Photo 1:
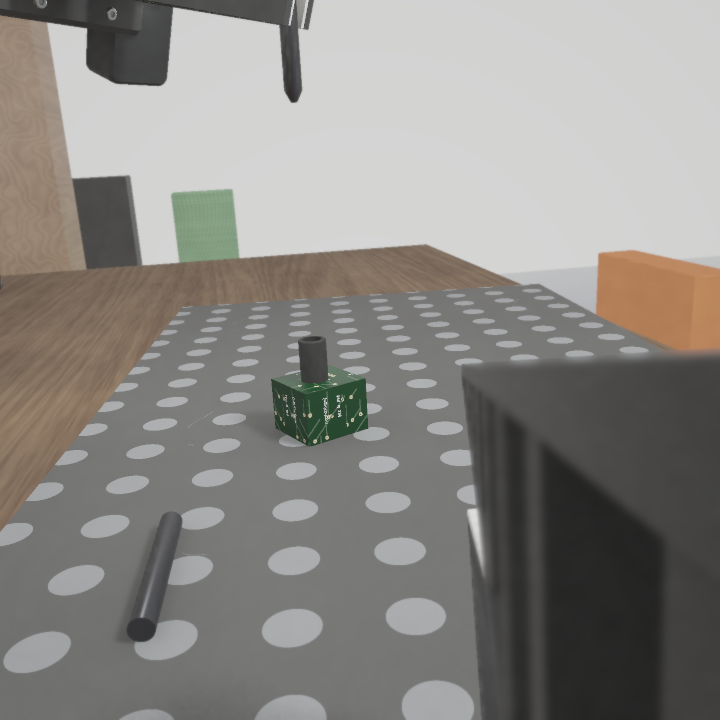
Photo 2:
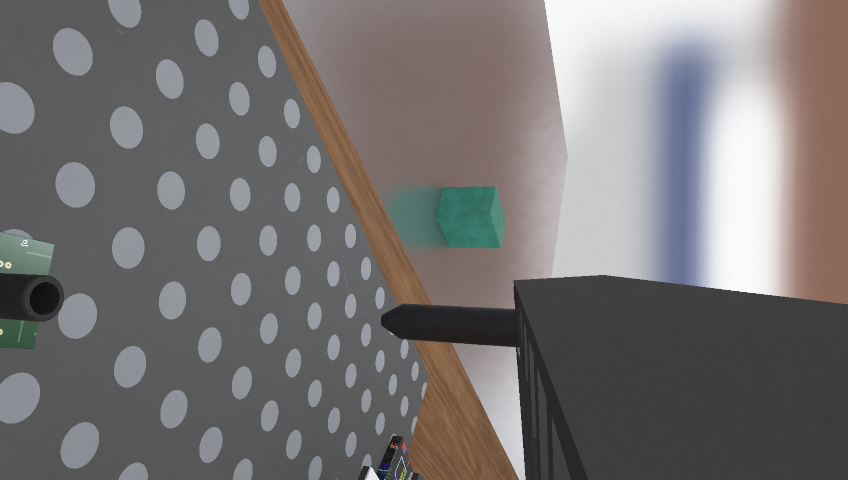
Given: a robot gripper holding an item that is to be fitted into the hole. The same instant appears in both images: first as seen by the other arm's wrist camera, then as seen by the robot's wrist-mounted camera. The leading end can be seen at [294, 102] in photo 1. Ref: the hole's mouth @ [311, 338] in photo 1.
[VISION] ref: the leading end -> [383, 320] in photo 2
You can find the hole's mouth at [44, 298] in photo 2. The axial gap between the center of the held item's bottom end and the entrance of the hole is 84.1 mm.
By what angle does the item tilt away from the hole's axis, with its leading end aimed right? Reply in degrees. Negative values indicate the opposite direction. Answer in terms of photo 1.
-0.1

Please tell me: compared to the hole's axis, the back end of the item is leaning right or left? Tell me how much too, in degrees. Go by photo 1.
Right, 0.1°

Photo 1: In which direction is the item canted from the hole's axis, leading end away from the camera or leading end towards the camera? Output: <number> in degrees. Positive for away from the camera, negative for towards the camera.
-0.2

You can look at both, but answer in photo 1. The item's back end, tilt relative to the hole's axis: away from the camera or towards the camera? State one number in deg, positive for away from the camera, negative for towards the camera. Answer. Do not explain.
0.2

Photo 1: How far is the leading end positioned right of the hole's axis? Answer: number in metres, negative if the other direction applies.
-0.0001
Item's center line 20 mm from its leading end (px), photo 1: [289, 39]
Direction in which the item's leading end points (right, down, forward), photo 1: [0.05, 0.96, 0.27]
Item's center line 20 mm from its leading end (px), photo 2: [491, 326]
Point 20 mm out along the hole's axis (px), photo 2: [112, 302]
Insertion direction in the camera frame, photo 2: [-0.94, -0.01, 0.35]
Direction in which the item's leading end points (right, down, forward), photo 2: [-0.94, -0.01, 0.35]
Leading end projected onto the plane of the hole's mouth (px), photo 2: [44, 298]
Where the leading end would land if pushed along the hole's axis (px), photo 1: [311, 338]
